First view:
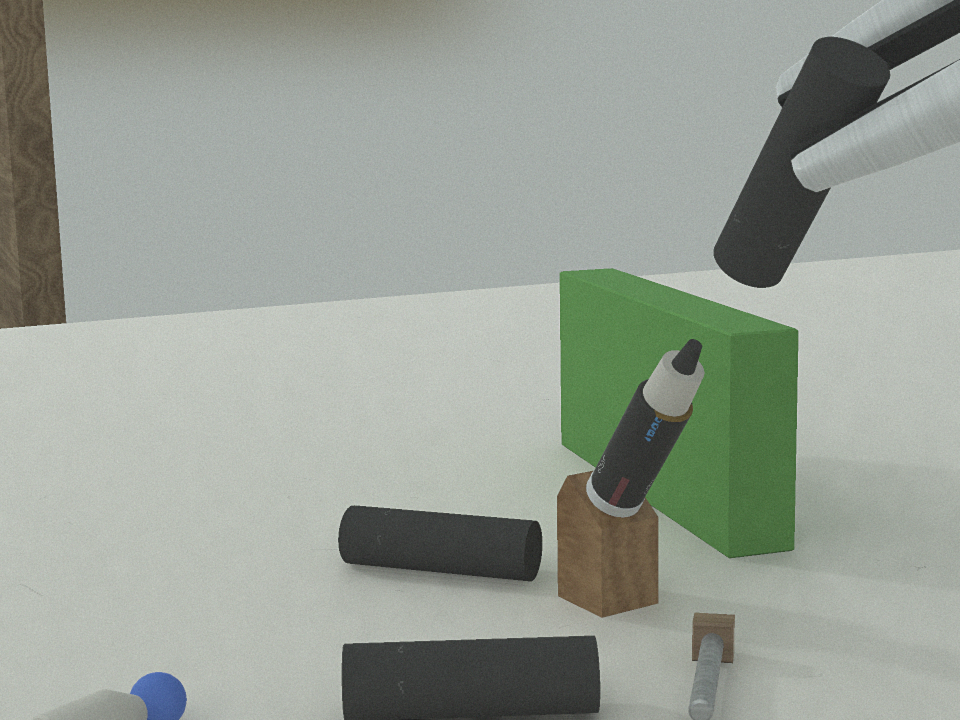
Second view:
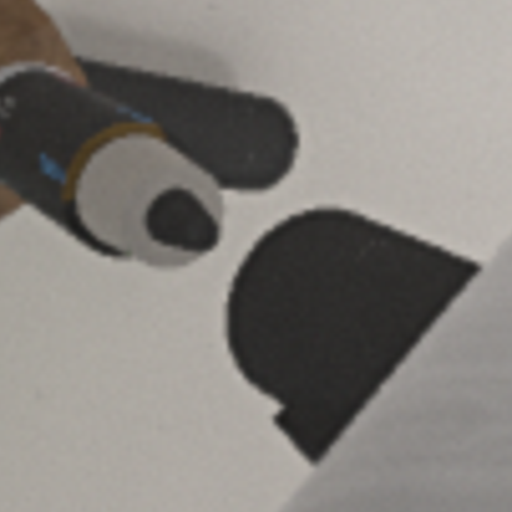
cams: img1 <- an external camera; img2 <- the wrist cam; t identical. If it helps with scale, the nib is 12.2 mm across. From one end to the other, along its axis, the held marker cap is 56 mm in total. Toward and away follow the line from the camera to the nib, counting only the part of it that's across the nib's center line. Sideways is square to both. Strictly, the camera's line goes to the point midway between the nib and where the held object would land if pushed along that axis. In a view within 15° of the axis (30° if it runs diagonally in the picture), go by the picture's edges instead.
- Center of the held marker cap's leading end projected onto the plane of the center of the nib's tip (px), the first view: (701, 348)
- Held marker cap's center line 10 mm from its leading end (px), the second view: (375, 335)
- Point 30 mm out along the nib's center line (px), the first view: (746, 250)
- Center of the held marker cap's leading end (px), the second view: (315, 304)
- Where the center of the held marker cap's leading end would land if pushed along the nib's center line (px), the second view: (189, 226)
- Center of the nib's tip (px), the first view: (695, 344)

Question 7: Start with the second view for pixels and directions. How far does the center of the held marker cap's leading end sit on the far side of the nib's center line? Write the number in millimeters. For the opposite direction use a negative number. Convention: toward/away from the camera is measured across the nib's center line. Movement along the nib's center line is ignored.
-1.7

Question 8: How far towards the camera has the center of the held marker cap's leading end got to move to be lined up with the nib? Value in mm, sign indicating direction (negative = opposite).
-1.7
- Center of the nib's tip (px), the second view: (203, 235)

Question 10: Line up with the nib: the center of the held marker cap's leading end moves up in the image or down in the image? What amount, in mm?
0.1 mm down
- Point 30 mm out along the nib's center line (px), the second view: (343, 322)

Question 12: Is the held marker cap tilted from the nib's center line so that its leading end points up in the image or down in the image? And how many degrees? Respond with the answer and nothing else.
3° down

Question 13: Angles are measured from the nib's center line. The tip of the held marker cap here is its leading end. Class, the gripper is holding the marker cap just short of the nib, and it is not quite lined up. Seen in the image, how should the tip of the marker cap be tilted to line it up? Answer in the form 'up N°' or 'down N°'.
up 3°
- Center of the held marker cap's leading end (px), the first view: (747, 263)

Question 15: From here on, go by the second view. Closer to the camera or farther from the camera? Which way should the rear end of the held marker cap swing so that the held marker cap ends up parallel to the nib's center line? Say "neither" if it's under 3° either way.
neither
